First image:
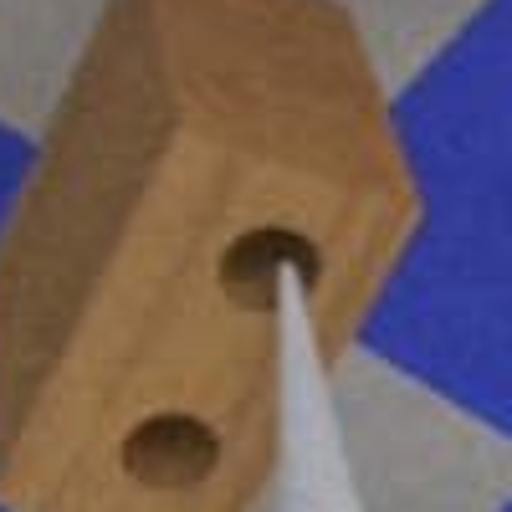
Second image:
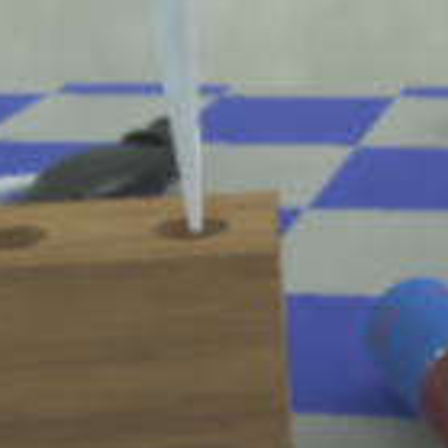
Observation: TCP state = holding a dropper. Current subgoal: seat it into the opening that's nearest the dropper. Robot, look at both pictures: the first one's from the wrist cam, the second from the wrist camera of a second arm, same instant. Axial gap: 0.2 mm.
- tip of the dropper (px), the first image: (286, 269)
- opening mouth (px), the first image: (269, 269)
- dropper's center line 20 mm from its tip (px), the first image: (304, 401)
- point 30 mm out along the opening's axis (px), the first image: (317, 473)
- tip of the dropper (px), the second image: (196, 229)
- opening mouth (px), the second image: (191, 227)
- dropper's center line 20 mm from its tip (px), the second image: (180, 83)
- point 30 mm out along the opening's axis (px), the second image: (175, 9)
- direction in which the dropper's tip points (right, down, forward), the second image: [0.07, 0.98, 0.19]
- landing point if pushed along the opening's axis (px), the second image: (196, 230)
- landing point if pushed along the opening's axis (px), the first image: (286, 268)
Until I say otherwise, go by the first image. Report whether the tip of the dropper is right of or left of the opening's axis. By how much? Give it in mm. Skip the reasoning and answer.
1.7 mm right
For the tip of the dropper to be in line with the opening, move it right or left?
left
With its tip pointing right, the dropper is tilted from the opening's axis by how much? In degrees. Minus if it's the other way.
4
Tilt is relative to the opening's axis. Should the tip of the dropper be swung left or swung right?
It should be swung left.
